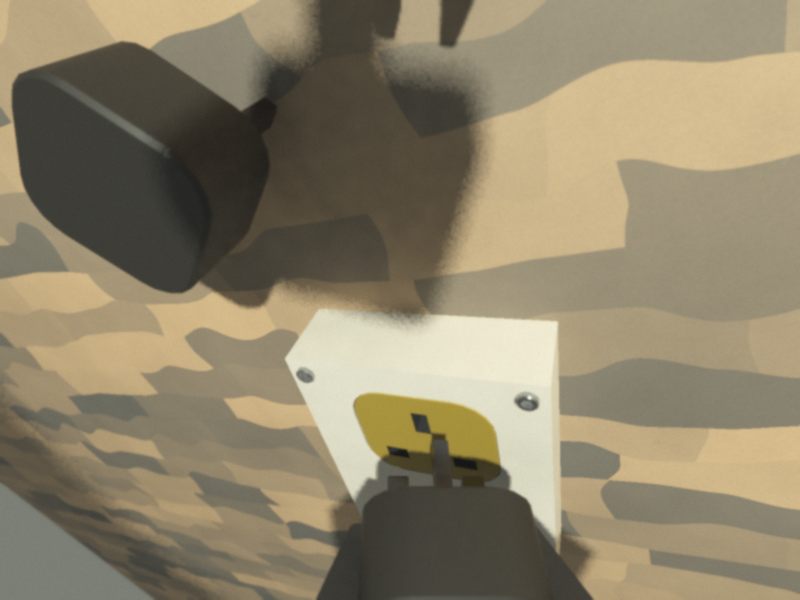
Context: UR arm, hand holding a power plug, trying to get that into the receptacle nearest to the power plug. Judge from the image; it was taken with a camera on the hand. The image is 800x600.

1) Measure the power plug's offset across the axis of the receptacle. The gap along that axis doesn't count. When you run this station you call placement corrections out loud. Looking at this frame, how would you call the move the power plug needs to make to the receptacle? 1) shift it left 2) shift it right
1
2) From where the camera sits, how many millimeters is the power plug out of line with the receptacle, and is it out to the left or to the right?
5.2 mm, to the right
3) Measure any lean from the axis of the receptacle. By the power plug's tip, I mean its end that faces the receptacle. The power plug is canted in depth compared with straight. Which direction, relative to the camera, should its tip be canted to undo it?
Toward the camera
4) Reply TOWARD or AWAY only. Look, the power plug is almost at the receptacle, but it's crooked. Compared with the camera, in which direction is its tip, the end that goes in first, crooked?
AWAY
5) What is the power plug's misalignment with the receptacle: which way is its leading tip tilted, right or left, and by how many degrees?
Left, 19 degrees
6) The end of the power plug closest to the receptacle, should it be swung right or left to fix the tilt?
It should be swung right.
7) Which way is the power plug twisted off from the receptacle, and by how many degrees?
Clockwise, 14°
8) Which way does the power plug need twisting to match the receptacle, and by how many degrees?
Counterclockwise, 14°
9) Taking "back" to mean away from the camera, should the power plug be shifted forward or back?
back
